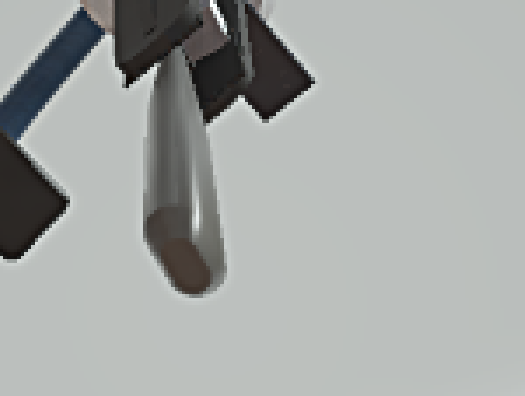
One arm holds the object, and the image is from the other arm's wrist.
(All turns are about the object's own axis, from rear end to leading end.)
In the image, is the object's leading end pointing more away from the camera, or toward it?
Toward

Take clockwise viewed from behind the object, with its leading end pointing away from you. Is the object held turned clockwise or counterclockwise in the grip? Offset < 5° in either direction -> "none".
Counterclockwise

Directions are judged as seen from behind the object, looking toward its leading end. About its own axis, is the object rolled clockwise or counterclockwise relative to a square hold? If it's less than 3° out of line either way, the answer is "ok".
Counterclockwise
